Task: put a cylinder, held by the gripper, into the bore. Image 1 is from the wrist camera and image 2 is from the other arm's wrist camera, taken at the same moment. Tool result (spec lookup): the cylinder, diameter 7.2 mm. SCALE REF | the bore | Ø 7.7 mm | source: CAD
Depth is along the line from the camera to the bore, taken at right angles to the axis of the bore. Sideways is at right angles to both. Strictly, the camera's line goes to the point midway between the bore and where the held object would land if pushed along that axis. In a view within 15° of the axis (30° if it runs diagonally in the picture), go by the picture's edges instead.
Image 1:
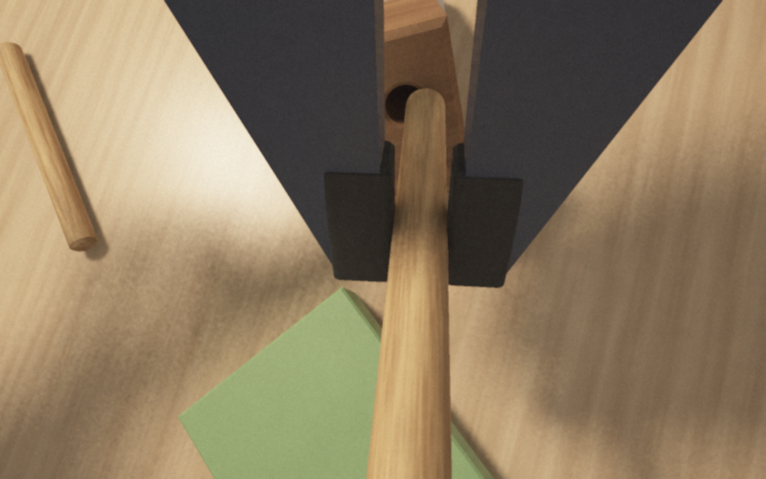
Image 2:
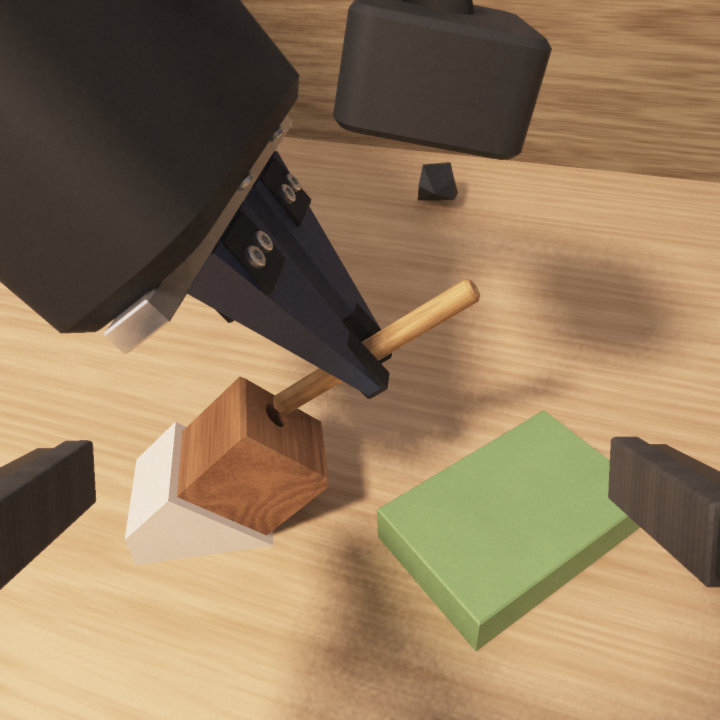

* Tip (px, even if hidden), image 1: (425,104)
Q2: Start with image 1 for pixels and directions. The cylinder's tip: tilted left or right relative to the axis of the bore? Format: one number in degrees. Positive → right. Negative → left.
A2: +8.1
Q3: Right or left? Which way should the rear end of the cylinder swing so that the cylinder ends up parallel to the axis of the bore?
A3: Right
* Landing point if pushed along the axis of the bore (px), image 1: (425,103)
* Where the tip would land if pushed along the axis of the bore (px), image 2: (277,407)
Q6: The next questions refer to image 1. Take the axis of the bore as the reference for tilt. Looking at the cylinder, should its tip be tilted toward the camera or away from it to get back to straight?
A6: away
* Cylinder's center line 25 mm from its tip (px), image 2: (338,370)
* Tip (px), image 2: (279,406)
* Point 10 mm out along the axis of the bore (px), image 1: (409,125)
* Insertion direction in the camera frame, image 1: [-0.03, -0.56, 0.83]
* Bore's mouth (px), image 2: (277,415)
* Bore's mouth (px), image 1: (405,106)
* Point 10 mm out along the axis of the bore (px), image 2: (298,396)
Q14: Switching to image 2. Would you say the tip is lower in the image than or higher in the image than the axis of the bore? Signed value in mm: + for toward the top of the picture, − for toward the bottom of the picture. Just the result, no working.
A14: +1.8
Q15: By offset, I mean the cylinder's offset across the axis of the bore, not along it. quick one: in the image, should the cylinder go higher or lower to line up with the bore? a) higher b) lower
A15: b
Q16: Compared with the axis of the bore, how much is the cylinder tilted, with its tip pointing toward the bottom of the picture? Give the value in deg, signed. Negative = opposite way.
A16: -9.1
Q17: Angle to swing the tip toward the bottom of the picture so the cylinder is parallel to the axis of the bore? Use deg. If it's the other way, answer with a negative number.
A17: +9.1
